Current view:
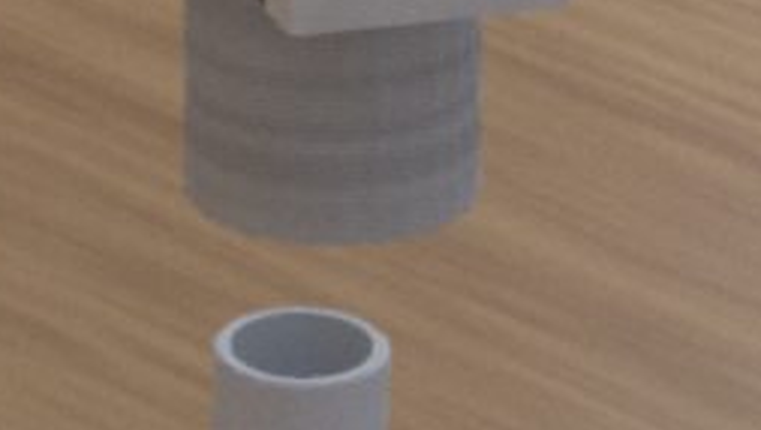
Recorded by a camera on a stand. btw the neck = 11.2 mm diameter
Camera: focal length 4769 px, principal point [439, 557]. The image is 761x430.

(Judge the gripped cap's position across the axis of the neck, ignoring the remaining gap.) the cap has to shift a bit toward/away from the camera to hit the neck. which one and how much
toward, 3.0 mm
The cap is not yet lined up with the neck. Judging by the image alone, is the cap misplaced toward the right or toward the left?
Toward the right
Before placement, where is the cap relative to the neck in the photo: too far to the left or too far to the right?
It's too far to the right.
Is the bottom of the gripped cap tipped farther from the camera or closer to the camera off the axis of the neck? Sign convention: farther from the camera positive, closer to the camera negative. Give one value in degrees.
-3
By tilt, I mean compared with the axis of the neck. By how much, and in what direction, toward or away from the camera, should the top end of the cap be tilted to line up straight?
3° toward the camera
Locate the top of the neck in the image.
[301, 345]
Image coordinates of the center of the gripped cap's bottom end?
[332, 189]
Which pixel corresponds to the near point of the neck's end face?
[300, 385]
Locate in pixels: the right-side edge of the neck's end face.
[389, 347]
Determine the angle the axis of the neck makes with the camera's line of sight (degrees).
63
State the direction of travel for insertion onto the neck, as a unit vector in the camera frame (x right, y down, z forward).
[-0.03, 0.87, 0.49]
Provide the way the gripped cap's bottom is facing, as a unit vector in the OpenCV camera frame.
[-0.01, 0.90, 0.45]
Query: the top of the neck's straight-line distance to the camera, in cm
30.3 cm
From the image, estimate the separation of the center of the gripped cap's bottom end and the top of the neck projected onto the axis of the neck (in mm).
9.5
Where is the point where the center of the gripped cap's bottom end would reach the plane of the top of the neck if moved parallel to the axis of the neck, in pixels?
[329, 324]
